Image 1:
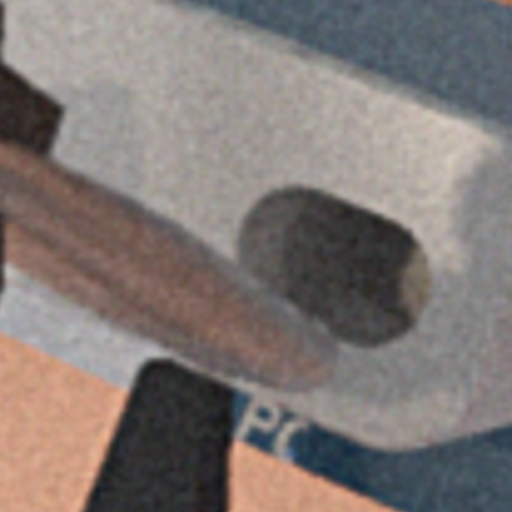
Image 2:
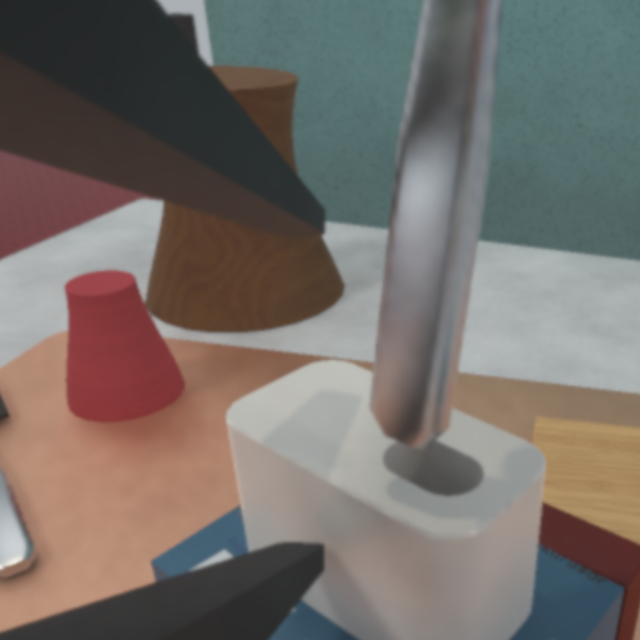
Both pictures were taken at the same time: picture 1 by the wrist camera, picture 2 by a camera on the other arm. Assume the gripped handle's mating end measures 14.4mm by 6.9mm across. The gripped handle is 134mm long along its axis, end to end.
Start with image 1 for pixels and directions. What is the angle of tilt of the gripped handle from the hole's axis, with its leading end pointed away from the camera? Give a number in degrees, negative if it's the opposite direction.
5
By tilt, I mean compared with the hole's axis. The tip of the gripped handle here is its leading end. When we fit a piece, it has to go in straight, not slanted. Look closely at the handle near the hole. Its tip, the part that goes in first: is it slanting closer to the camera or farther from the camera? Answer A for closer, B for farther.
B
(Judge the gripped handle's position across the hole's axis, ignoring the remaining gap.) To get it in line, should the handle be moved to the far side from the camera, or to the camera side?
To the camera side, 2.3 mm.
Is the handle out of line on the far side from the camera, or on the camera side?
On the far side from the camera, 2.3 mm.
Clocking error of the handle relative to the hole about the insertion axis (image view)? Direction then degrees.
CCW 8 deg
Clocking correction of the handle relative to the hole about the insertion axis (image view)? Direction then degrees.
CW 8 deg
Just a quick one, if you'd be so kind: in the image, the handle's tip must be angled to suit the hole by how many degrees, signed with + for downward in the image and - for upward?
-10°
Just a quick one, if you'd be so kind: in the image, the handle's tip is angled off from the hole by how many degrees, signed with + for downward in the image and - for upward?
+10°
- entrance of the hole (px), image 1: (331, 266)
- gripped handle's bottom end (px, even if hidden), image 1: (272, 352)
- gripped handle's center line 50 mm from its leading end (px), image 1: (87, 241)
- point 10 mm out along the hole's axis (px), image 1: (297, 264)
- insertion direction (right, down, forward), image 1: [0.22, 0.08, 0.97]
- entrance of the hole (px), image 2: (432, 465)
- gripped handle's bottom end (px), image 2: (406, 437)
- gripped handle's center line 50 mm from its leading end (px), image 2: (448, 121)
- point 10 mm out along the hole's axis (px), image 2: (432, 419)
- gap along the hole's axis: 11.0 mm
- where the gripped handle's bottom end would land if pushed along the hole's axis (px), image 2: (407, 489)
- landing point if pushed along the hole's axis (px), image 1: (311, 349)
